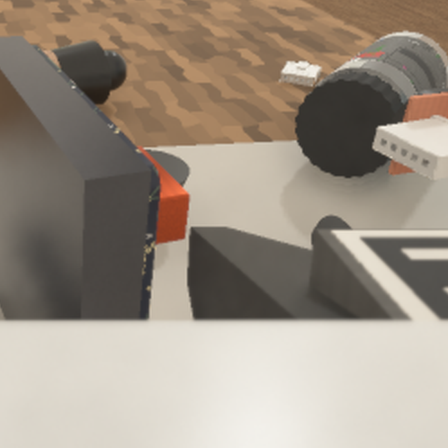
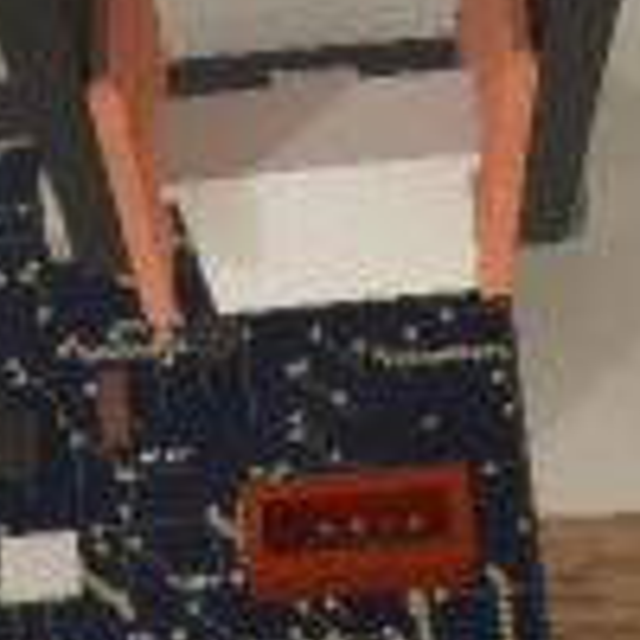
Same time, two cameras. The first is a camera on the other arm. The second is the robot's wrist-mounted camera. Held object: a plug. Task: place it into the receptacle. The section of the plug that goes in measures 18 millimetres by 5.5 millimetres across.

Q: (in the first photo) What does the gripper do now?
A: Tilt the plug's rear end 4° closer to the camera, pivoting on its leading end. Then guide it straight in.
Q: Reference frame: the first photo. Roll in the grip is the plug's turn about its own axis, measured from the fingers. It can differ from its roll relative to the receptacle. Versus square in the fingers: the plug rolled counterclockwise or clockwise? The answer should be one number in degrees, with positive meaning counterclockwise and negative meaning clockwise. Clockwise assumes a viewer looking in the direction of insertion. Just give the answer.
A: 0
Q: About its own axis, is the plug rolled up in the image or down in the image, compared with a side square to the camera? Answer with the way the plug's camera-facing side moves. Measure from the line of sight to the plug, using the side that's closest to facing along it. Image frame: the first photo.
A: Down
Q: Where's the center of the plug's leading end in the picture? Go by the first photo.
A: (403, 152)
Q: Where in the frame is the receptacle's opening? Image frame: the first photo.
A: (161, 190)
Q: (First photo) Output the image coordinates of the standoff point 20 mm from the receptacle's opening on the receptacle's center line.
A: (249, 176)
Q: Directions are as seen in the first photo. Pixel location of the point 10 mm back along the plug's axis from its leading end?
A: (435, 146)
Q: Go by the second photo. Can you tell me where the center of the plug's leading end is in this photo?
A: (346, 266)
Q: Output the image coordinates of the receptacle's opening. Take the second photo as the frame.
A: (356, 520)
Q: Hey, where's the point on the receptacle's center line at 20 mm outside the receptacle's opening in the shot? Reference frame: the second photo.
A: (353, 453)
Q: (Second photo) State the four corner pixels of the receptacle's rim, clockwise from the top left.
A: (260, 500), (447, 483), (453, 540), (265, 557)
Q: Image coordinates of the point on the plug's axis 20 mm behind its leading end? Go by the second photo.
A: (316, 129)
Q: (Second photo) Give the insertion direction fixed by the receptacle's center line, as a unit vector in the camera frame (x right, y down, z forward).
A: [-0.01, 0.18, 0.98]
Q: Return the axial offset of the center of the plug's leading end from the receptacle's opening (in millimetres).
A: 60 mm
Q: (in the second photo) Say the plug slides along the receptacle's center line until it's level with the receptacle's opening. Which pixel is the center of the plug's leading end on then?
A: (357, 520)
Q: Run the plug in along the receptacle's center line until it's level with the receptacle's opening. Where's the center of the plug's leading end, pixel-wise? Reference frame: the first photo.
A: (161, 190)
